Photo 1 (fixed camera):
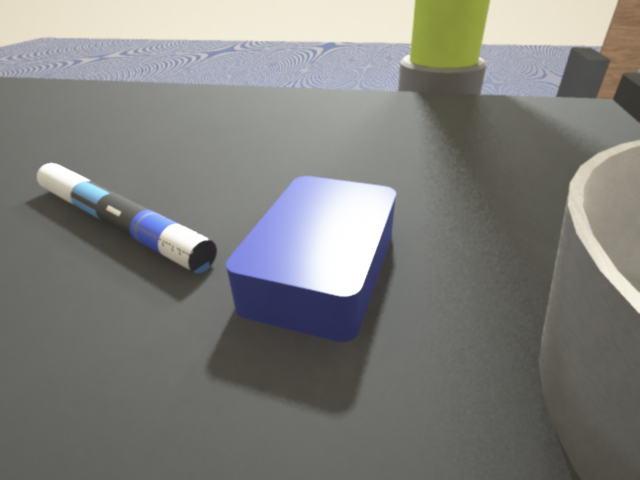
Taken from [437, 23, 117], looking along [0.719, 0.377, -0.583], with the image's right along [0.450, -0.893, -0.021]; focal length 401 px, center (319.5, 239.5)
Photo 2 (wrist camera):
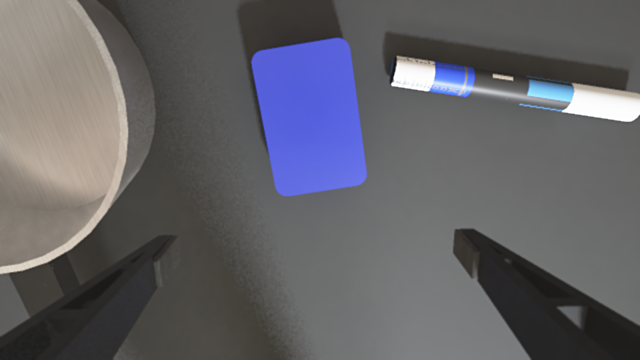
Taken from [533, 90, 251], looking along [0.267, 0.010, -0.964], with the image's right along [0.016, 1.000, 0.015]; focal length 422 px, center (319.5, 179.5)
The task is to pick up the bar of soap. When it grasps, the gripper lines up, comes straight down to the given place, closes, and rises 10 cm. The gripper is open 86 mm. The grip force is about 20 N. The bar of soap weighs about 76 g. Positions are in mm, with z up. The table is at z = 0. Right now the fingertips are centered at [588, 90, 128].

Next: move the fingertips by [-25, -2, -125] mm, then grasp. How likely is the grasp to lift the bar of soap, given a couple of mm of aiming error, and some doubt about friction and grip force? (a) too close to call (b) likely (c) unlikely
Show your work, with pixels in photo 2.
Open fingertips: [236, 117] and [384, 114]
Their height above the table: 4 mm
Way in: clear.
The fingers overlap it by 20 mm from their tips.
Width at the pads: 52 mm
Once gripped, the pads press on it about 10° from head-on.
Weight: about 76 g
Center of mass: [311, 118], 2 mm horizontally from the middle of where it's gripped
The pads can hold that.
Answer: b
